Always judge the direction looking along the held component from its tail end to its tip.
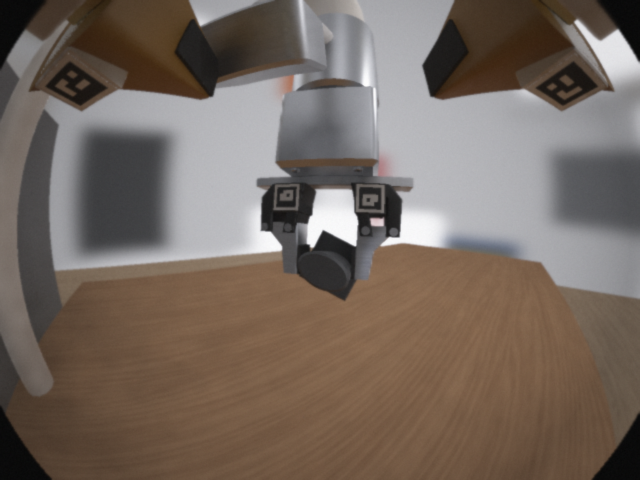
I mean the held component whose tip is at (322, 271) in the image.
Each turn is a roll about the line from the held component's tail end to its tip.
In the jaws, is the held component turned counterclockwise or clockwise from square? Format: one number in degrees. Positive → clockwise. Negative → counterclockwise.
-24
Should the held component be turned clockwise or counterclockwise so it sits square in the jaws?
clockwise
